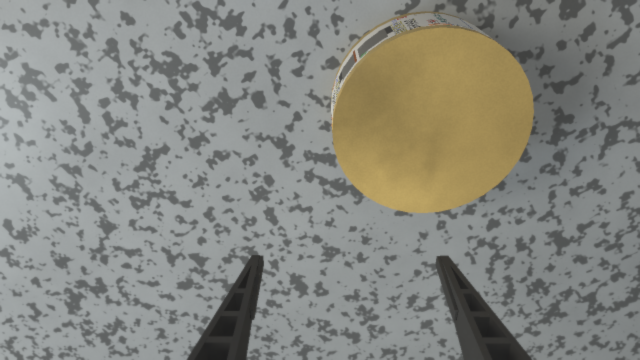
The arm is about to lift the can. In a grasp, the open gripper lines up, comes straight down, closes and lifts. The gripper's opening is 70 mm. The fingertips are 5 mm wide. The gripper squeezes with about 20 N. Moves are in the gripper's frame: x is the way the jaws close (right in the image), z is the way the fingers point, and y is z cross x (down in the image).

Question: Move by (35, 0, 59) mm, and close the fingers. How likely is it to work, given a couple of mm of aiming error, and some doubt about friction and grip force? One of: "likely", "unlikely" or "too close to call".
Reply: unlikely

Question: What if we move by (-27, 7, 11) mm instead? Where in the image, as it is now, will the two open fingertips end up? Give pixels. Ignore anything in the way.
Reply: (206, 256) and (367, 256)

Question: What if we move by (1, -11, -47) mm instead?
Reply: (245, 329) and (473, 329)

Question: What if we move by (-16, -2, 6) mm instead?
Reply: (227, 246) and (395, 246)

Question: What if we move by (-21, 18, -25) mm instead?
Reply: (204, 339) and (388, 339)

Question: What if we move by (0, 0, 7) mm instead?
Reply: (265, 249) and (432, 249)

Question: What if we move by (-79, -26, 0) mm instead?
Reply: (52, 205) and (235, 205)

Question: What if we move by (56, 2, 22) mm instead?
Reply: (393, 231) and (549, 231)

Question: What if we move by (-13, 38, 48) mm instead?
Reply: (253, 258) and (383, 259)
